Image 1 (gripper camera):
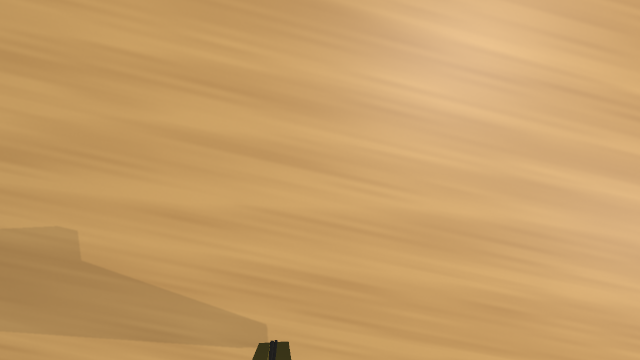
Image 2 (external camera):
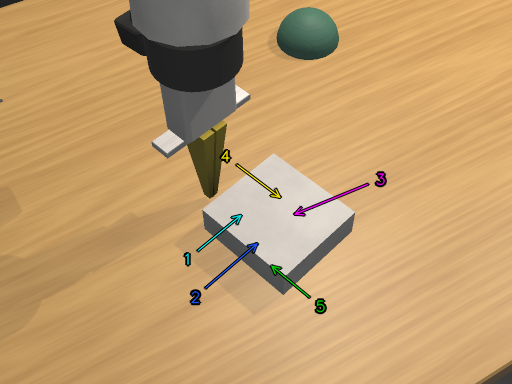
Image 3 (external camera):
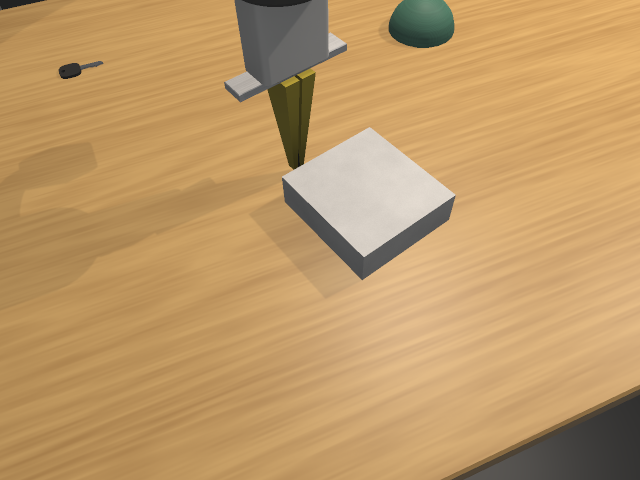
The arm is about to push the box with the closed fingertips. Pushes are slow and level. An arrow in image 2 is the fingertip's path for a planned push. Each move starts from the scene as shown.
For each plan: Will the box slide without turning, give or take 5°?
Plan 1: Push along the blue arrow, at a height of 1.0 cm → Yes.
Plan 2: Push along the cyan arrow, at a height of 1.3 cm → No.
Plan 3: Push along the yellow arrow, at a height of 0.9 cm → No.
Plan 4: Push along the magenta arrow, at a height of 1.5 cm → Yes.
